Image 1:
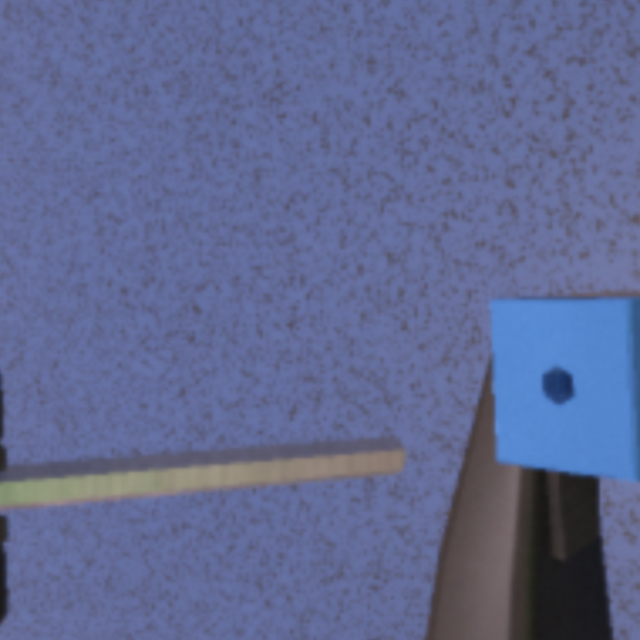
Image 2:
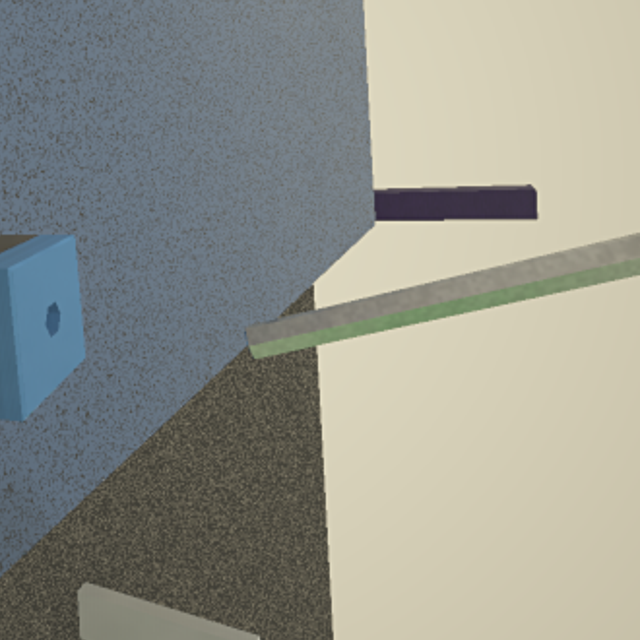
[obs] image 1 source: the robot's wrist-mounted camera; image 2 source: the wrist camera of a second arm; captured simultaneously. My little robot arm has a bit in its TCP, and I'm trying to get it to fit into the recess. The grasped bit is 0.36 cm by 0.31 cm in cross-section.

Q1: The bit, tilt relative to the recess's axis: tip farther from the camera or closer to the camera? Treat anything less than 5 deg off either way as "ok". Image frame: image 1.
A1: Closer
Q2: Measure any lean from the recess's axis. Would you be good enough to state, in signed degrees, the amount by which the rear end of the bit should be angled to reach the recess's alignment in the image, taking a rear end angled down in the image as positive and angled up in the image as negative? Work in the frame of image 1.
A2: +4°
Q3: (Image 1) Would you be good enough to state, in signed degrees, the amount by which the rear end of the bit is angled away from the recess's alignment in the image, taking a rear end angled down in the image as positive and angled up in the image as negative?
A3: -4°
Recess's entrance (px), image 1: [557, 385]
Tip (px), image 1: [398, 454]
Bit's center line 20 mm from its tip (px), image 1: [193, 472]
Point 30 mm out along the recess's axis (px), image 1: [351, 415]
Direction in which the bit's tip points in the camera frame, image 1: [0.93, 0.00, 0.38]
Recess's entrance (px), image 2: [53, 319]
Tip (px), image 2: [249, 342]
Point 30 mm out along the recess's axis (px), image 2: [308, 329]
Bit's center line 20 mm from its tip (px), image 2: [456, 295]
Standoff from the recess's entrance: 24.4 mm
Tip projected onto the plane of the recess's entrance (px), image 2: [38, 332]
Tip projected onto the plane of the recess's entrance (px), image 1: [560, 425]
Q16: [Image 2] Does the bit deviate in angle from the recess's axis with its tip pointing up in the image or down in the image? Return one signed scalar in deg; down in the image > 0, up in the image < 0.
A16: +15
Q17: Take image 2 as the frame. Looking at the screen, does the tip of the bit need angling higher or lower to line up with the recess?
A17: Higher
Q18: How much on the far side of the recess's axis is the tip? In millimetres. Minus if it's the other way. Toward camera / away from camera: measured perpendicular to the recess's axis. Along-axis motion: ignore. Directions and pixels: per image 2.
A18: -3.9
